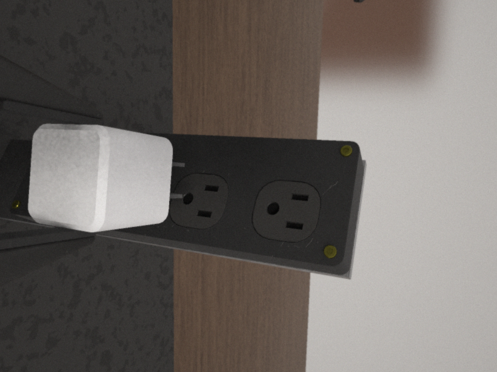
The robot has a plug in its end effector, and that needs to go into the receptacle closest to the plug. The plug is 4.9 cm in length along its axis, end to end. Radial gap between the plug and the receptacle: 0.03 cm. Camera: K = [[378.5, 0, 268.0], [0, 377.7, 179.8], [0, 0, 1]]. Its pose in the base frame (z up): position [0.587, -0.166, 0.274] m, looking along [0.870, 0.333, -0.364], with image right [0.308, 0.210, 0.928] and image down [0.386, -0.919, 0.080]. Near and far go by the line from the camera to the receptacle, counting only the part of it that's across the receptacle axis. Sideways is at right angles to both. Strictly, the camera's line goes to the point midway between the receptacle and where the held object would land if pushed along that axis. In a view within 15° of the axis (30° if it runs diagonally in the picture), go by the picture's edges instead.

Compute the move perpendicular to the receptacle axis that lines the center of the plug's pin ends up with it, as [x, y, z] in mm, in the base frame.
[0.0, 0.0, 1.3]
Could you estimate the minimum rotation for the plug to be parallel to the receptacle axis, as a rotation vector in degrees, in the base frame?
[0, 1, -22]
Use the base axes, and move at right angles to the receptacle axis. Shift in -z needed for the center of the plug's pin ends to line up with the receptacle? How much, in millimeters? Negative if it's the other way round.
-1.3
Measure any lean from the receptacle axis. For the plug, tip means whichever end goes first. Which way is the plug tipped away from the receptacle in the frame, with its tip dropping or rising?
rising
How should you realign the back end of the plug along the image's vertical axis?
Tilt it up
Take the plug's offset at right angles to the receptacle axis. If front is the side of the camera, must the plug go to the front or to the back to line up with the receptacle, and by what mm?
To the front, 1.2 mm.
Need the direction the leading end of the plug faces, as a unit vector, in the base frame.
[0.93, 0.37, 0.02]
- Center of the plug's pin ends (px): [167, 179]
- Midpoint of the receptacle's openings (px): [198, 199]
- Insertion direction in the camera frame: [0.31, 0.39, 0.87]
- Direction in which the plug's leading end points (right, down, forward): [0.38, 0.02, 0.92]
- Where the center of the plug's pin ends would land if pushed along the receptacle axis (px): [195, 199]
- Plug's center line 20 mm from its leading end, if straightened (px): [138, 158]
